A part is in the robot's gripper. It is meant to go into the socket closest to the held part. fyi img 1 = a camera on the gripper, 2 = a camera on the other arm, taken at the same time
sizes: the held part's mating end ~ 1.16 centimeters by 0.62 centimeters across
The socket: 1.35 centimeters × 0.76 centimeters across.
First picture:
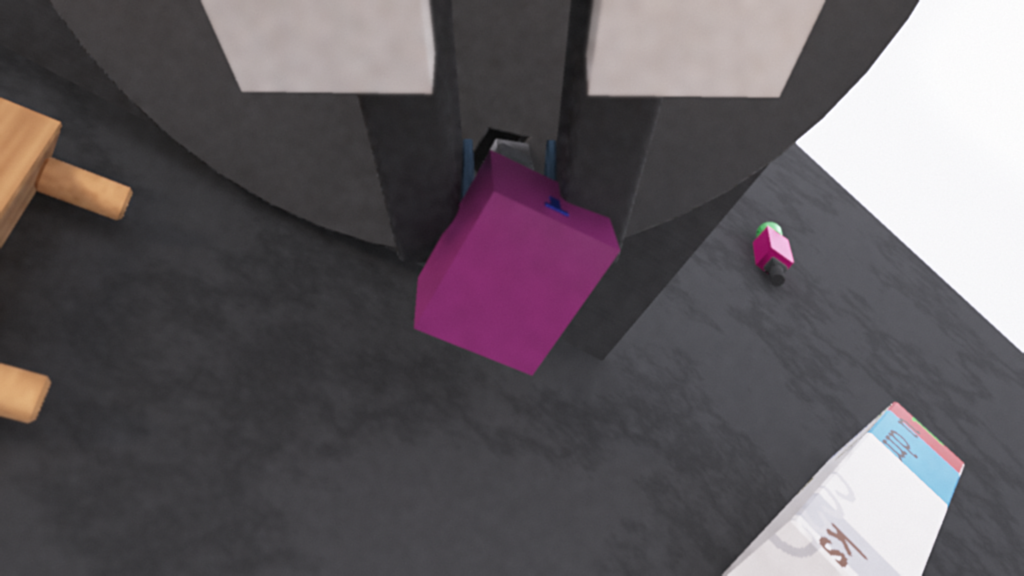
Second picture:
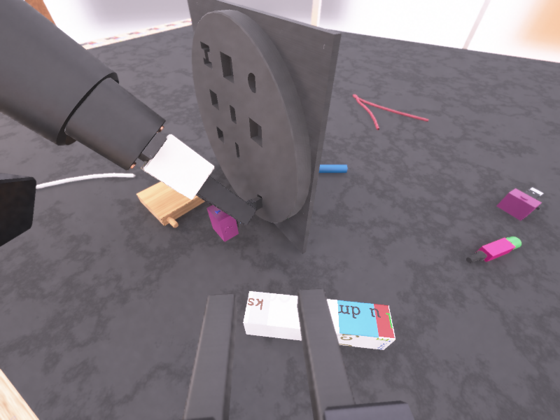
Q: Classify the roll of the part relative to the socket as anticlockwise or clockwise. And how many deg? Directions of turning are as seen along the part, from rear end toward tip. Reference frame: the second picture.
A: Anticlockwise, 3°
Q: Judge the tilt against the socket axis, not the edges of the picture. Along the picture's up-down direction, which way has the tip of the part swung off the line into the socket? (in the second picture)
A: Upward
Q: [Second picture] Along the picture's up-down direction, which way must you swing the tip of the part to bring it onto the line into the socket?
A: Downward
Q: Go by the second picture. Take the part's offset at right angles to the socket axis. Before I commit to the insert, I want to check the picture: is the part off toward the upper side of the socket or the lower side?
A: It's off toward the lower side in the picture.
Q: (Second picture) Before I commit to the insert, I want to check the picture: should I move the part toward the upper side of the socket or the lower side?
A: Move it toward the upper side in the picture.
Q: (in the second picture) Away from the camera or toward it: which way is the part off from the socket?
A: toward
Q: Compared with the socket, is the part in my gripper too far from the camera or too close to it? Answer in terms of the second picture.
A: It's too close to the camera.
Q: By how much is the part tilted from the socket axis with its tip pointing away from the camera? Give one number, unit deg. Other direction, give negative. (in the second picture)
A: 3
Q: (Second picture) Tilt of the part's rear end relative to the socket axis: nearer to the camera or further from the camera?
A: Nearer
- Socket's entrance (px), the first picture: (494, 155)
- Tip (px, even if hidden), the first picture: (500, 160)
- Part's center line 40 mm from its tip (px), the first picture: (511, 262)
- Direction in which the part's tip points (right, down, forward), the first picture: [-0.05, -0.55, 0.84]
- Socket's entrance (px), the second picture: (259, 199)
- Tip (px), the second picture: (260, 200)
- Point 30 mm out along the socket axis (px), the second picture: (232, 213)
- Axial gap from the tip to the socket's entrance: 0 mm
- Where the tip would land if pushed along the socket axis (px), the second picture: (260, 200)
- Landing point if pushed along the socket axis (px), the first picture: (500, 159)
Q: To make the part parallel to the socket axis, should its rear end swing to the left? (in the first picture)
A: Yes
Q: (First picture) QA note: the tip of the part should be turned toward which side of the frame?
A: Right
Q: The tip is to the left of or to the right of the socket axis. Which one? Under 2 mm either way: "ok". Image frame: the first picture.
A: ok
